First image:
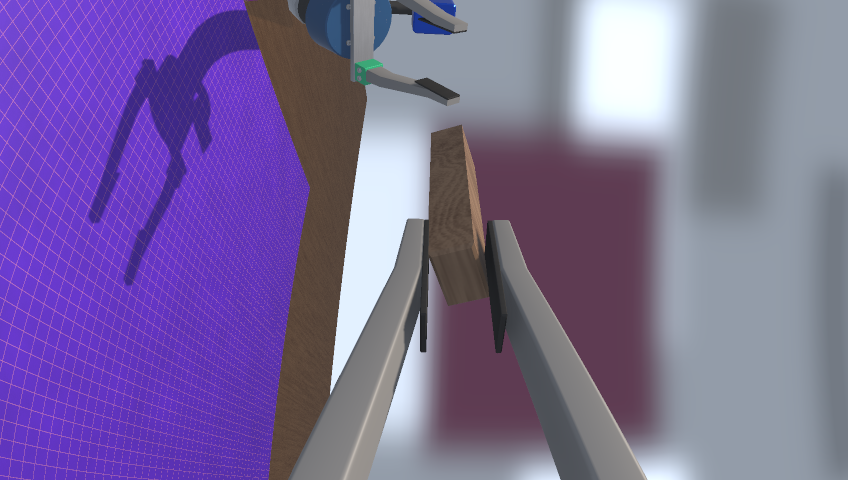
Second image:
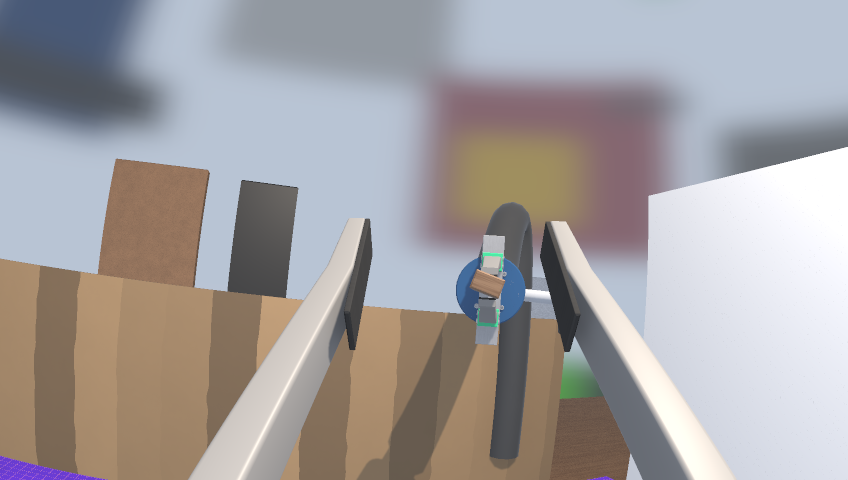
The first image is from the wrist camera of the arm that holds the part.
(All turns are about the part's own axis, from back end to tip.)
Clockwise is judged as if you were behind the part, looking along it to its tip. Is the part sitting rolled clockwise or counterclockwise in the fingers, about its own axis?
Counterclockwise

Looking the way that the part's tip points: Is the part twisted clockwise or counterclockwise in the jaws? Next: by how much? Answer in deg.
Counterclockwise, 18°
